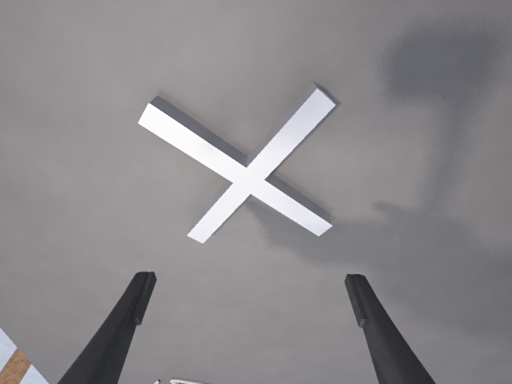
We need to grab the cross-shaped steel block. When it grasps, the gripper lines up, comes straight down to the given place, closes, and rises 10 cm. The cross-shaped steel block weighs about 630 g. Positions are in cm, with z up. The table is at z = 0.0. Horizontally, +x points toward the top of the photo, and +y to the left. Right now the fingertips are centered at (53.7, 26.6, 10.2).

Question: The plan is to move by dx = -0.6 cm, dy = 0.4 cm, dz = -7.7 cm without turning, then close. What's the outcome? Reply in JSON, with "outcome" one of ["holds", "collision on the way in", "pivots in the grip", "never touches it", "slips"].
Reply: {"outcome": "never touches it"}

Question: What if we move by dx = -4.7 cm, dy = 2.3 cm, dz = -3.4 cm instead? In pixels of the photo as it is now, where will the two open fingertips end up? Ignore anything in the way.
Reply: (153, 276) and (282, 277)

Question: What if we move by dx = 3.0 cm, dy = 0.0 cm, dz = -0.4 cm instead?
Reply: (142, 219) and (357, 222)
